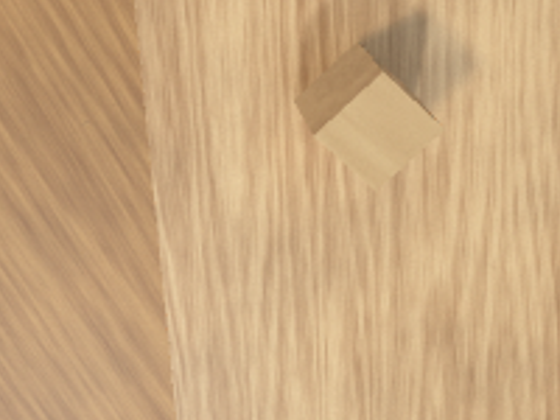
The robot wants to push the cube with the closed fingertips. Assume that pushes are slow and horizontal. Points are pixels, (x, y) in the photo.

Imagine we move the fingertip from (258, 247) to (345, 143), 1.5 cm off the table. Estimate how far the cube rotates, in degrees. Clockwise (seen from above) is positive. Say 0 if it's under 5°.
0
